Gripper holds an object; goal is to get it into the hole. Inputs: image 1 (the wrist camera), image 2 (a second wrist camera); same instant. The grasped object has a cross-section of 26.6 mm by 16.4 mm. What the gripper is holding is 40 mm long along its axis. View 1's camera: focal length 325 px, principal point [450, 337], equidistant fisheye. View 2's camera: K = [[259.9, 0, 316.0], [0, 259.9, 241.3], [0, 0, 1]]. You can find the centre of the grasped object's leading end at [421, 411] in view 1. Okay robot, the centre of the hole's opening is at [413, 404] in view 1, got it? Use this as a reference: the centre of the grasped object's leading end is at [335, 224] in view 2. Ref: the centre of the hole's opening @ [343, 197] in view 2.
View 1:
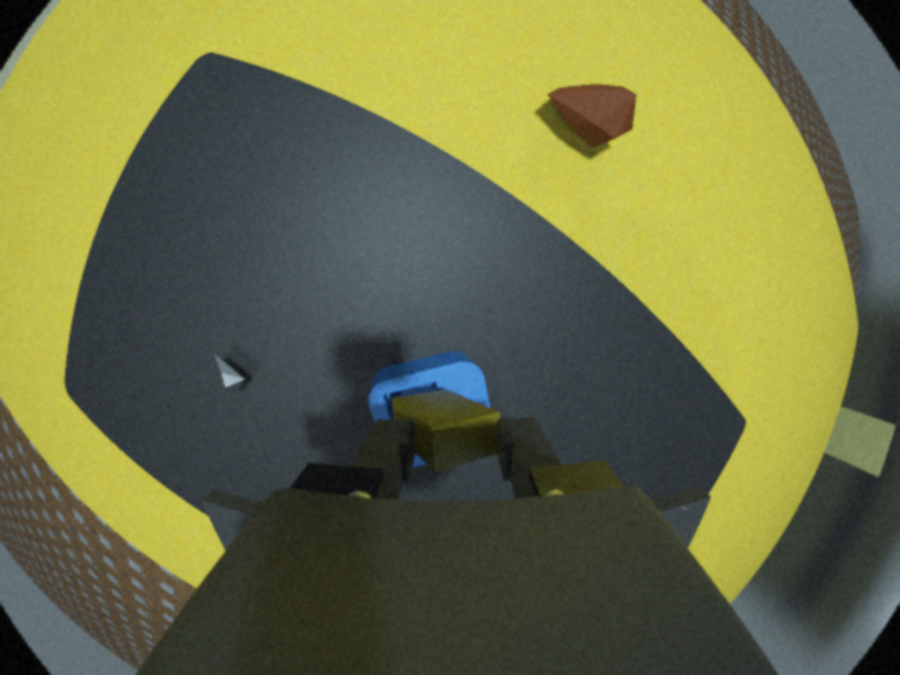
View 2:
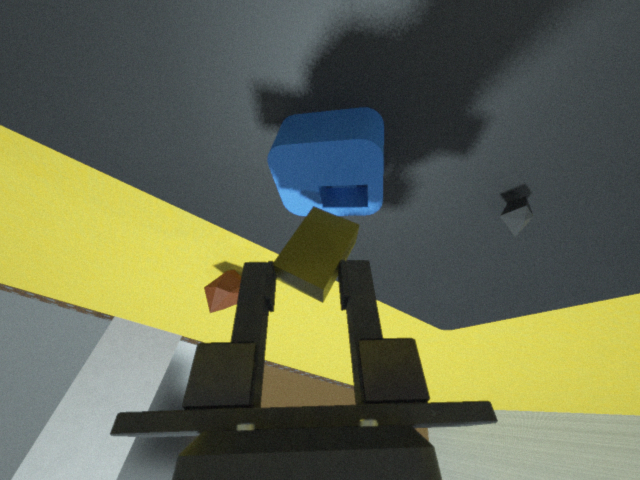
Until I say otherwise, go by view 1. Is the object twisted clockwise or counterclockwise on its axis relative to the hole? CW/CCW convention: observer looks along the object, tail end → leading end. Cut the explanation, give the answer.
clockwise
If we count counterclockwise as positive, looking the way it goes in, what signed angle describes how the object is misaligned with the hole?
-11°
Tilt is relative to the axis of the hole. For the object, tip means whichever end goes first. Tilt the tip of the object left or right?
Right
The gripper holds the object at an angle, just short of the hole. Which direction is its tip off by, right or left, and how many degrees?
Left, 19 degrees
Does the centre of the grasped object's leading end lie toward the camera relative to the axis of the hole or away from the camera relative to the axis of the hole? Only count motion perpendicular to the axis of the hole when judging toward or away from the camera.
toward
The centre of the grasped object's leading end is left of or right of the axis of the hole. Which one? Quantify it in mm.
right, 3.0 mm
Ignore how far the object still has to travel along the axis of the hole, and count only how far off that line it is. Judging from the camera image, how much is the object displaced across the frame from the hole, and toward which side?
3.0 mm toward the right
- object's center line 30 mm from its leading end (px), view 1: [454, 432]
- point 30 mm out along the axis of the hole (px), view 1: [418, 428]
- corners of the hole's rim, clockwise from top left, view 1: [383, 394], [436, 381], [443, 412], [392, 425]
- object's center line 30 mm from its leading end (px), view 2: [308, 268]
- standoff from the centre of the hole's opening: 18.4 mm
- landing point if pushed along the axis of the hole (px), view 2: [338, 200]
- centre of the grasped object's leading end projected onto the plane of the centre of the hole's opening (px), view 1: [418, 397]
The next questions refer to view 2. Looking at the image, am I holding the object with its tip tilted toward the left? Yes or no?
No
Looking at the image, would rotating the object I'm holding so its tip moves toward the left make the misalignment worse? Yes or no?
No
